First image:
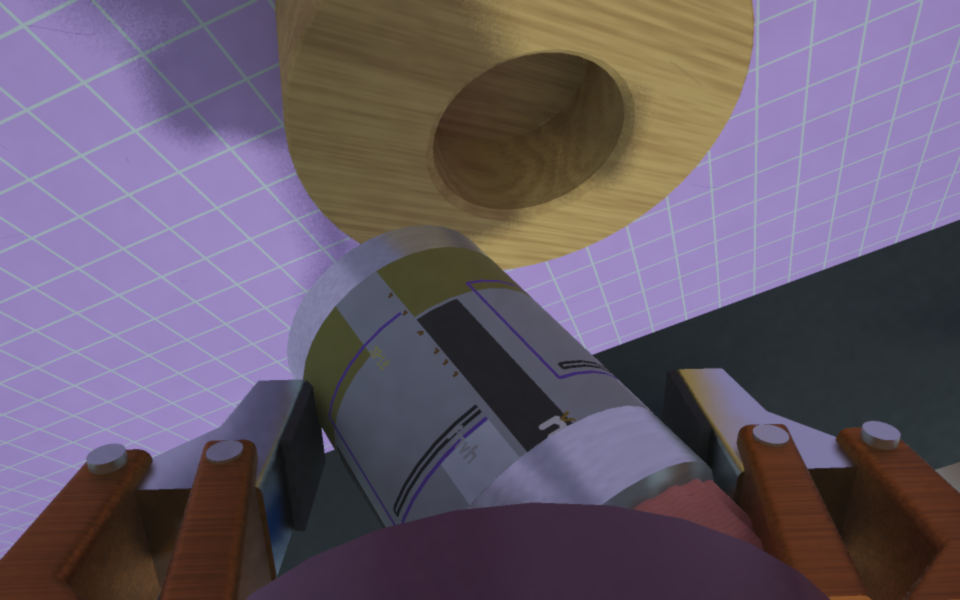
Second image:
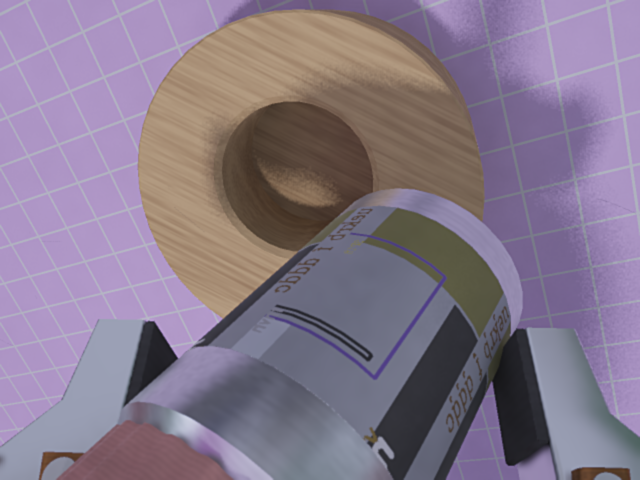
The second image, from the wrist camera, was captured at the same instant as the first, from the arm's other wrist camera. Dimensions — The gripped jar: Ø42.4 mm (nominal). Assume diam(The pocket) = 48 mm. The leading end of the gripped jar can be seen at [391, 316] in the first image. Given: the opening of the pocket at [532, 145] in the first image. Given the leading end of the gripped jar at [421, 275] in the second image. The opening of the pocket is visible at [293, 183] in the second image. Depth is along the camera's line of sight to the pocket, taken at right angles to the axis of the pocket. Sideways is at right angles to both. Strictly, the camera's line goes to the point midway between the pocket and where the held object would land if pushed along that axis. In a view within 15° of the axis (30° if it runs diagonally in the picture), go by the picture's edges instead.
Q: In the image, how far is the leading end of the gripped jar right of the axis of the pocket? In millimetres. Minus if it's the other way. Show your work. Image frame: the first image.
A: Leading end at [391, 316], pocket at [532, 145]
Gap along the axis ≈ 45.1 mm
Pushed straight in, it lands at [363, 158]
Its miss has a component of 165.6 px left
Scale that way ≈ 4.24 px/mm
Offset = 165.6 / 4.24 = 39.1 mm
Answer: -39.1
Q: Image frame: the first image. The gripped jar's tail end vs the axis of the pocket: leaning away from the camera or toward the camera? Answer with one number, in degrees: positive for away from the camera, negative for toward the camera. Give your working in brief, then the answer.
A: If it were straight, the gripped jar would be seen about 55° from end-on
It's seen about 48° from end-on
Its tail end leans 55 - 48 = 7° toward the camera, so its leading end points away from the camera
Answer: -7
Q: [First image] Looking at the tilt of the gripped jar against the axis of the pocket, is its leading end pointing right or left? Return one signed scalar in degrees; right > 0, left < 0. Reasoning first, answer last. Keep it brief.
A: Leading end at [391, 316]
30 mm back along its center line: [475, 422]
If it were straight, that would be at [416, 462]
The difference has a component of 68.8 px right
At about 6.04 px/mm, that's 68.8 / 6.04 = 11.4 mm
Its tail end leans asin(11.4 / 30) = 22° that way, so its leading end points left
Answer: -22
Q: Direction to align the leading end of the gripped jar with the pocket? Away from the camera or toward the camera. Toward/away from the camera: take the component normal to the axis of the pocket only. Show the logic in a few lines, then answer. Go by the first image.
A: The first image: leading end at [391, 316], pocket at [532, 145]
The second image: leading end at [421, 275], pocket at [293, 183]
Let g be the gap along the axis, d the offset away from the first image's camera, and s the offset to the right in the first image
s ≈ -39.1 mm
In the first image it looks 19.4 mm out along the axis: 0.7 g + 0.7 d + 0.12 s = 19.4
In the second image it looks -3.4 mm out along the axis: 0.4 g - 0.59 d + 0.7 s = -3.4
Solving: g = 44.7 mm, d = -10.3 mm
Answer: Away
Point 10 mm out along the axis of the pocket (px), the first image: [543, 173]
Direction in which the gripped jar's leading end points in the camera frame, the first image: [-0.55, -0.57, 0.61]
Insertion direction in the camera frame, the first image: [-0.22, -0.79, 0.57]
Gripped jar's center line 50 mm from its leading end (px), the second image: [281, 459]
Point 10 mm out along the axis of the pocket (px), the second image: [284, 193]
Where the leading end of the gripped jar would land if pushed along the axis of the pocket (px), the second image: [428, 204]
